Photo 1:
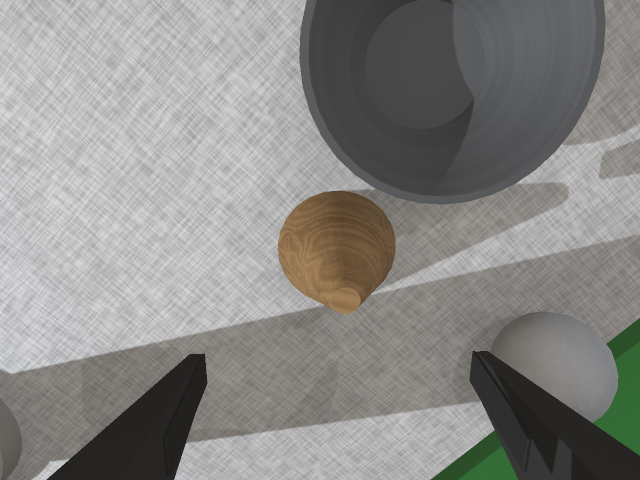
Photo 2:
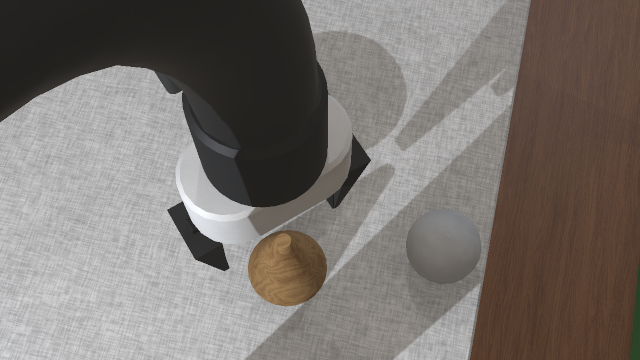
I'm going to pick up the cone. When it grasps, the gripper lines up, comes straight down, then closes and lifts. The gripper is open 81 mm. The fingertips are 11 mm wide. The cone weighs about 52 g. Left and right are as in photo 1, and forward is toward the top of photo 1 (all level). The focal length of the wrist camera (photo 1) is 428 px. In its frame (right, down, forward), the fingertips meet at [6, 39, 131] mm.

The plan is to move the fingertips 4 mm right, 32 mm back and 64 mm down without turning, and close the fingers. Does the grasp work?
No.

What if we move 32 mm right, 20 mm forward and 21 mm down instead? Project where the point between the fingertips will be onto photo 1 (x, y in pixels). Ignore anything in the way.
[429, 279]

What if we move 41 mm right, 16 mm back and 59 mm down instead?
[422, 323]

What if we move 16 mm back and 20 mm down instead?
[335, 374]

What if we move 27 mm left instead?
[250, 367]

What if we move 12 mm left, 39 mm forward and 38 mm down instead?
[302, 216]

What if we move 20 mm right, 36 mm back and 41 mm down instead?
[380, 387]

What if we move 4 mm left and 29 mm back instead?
[325, 446]

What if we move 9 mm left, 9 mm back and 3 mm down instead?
[310, 386]
